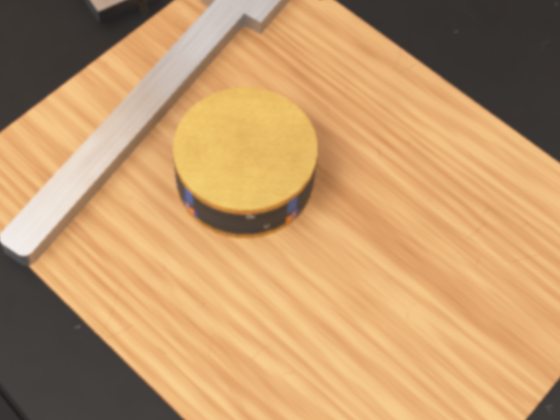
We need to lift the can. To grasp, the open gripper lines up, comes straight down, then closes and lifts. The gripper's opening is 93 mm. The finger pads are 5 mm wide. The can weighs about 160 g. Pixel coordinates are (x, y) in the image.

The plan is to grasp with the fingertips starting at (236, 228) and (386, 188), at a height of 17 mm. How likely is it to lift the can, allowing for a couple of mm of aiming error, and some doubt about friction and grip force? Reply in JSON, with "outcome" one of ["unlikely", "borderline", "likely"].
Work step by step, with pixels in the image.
Way in: a finger hits the can at (234, 208).
Answer: {"outcome": "unlikely"}
